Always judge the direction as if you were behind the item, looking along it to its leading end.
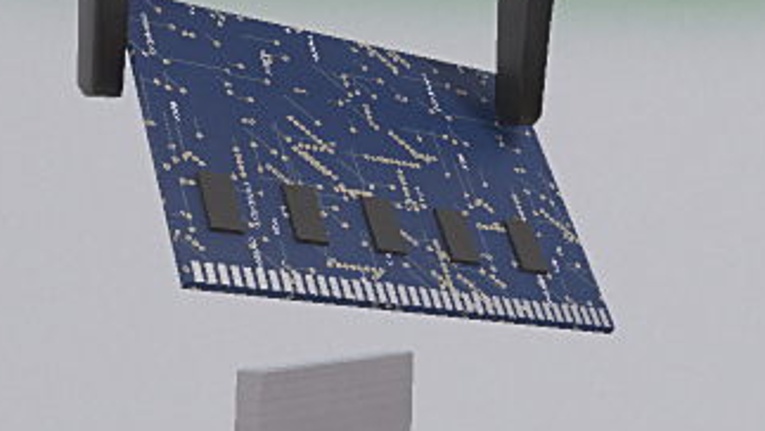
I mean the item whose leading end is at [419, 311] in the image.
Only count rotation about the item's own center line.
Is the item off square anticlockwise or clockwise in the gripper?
anticlockwise
